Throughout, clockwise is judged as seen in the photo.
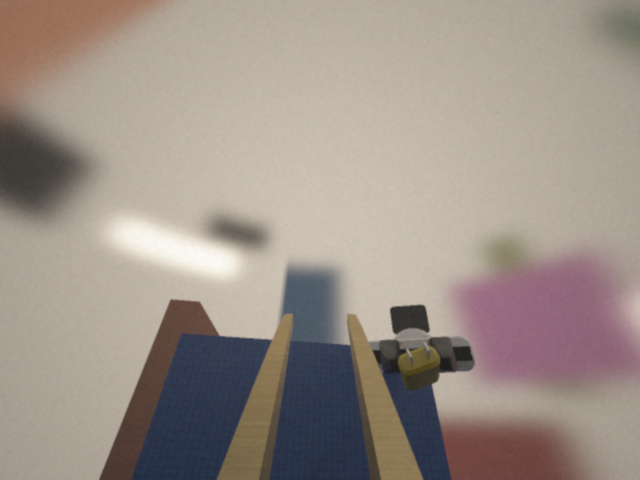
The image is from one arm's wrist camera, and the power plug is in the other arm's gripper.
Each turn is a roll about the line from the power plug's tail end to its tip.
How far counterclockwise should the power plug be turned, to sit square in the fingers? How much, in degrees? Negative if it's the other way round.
-18

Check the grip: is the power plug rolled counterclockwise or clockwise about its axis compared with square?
Counterclockwise
